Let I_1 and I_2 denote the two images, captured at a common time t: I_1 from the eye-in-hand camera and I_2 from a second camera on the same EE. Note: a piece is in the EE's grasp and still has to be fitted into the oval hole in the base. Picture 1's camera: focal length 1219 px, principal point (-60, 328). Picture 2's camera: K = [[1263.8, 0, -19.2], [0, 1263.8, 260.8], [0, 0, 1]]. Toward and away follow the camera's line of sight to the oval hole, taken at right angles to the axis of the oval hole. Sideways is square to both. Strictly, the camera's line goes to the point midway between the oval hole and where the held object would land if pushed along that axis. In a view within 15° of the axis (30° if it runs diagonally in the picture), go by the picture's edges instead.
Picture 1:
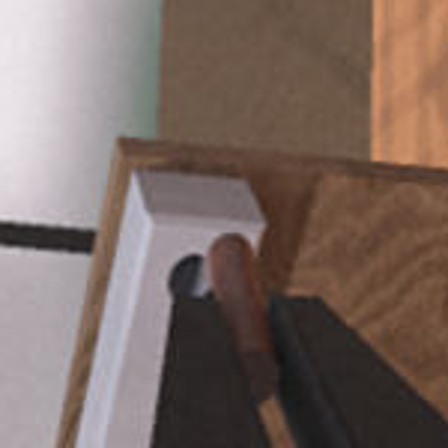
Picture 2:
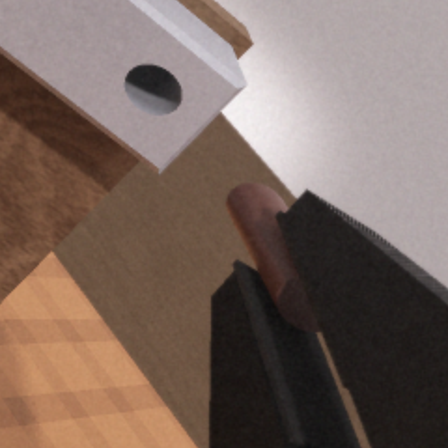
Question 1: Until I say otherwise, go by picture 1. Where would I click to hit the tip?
(229, 260)

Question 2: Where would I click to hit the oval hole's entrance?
(190, 279)

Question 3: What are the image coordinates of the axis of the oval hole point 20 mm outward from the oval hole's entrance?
(212, 347)

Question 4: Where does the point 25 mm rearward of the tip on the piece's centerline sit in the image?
(246, 360)

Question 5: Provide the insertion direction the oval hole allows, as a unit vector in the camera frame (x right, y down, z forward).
[0.00, -0.55, 0.84]

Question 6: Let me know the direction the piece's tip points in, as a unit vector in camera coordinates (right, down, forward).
[0.11, -0.55, 0.83]

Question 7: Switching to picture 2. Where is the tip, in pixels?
(256, 208)

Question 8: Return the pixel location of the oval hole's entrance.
(153, 90)

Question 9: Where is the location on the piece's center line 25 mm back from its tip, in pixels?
(302, 288)

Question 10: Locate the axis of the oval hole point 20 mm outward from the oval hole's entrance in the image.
(168, 148)

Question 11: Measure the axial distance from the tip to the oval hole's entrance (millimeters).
21 mm

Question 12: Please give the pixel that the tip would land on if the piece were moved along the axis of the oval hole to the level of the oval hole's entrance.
(233, 143)

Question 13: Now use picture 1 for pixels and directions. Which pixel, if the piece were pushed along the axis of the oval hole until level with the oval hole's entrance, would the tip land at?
(203, 194)

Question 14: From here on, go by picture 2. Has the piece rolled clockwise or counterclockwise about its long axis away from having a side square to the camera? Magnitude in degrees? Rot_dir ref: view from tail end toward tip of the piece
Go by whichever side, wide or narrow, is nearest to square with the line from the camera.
Counterclockwise, 25°

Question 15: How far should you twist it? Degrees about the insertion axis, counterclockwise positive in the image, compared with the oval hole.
-6

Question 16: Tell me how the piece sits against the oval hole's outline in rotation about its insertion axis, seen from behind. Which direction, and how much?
Counterclockwise, 6 degrees

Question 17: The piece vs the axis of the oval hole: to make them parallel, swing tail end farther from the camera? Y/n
Yes

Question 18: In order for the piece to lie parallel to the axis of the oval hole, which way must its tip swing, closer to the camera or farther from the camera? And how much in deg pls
Closer, 4°

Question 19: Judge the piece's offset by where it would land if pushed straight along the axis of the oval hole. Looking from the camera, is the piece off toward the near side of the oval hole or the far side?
Far side

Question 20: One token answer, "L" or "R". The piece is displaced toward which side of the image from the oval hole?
R

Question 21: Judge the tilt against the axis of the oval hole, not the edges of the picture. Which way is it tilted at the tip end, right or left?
left

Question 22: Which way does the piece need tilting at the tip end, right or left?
Right

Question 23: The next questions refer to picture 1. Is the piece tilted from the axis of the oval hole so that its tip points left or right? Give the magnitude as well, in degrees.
Right, 6°
